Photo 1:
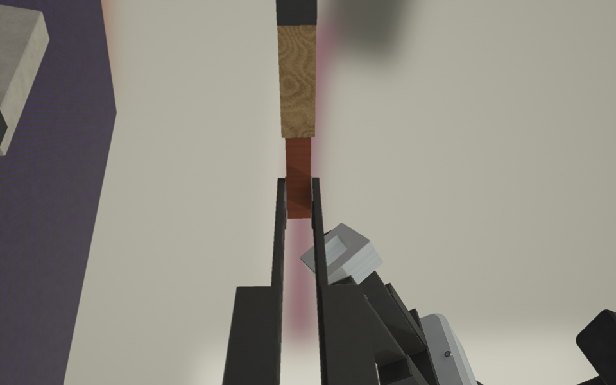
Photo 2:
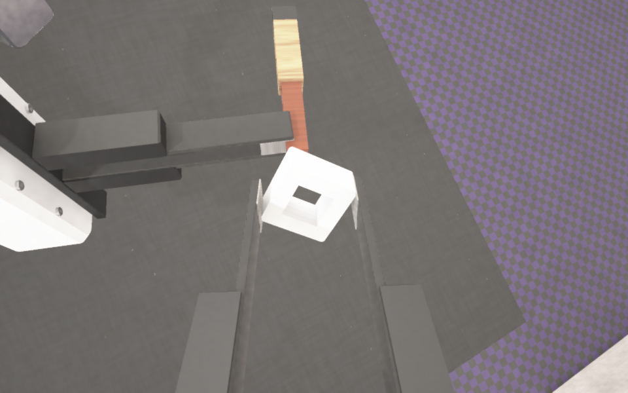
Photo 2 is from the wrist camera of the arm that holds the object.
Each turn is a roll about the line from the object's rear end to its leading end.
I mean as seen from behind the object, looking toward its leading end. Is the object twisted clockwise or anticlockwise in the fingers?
clockwise
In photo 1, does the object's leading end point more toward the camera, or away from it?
toward
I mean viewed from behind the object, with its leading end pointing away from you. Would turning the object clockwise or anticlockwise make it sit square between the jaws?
anticlockwise
